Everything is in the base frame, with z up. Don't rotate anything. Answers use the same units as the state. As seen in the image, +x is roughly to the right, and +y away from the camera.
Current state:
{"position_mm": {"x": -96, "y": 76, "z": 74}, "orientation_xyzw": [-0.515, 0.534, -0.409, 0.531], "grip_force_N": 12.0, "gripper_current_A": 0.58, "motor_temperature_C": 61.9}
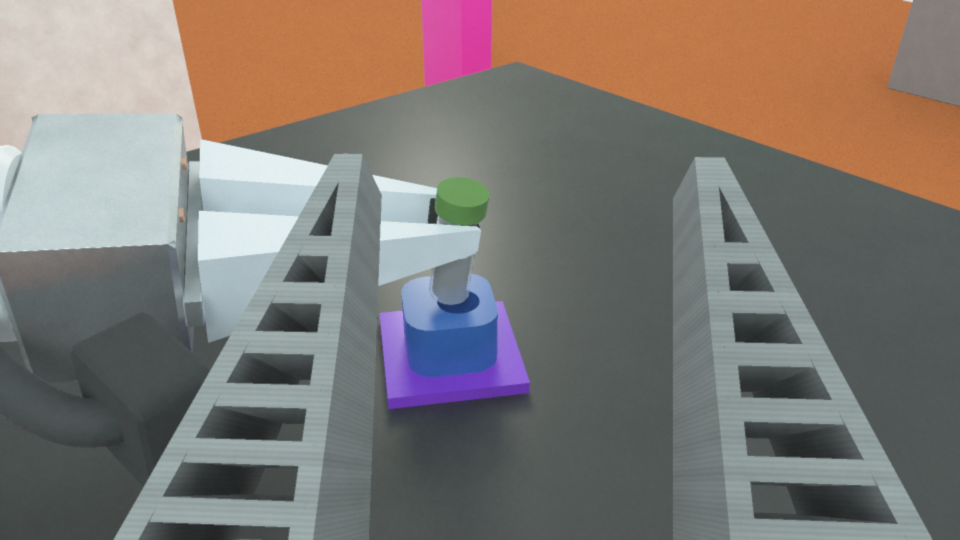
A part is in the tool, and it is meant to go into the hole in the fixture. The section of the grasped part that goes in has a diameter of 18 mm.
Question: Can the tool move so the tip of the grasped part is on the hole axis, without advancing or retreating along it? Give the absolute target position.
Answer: {"x": -92, "y": 75, "z": 74}
